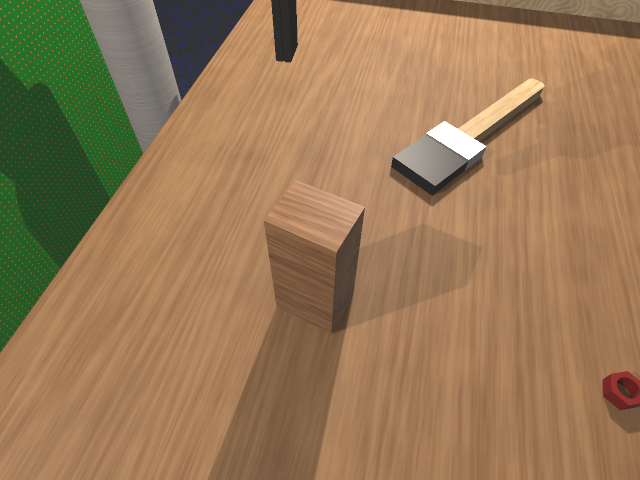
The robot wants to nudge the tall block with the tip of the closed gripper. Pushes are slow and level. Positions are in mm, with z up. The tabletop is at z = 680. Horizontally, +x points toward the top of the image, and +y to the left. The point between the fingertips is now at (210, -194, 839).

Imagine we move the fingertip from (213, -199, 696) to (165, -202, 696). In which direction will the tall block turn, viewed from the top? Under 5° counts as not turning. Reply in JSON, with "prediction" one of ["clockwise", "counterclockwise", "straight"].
{"prediction": "counterclockwise"}
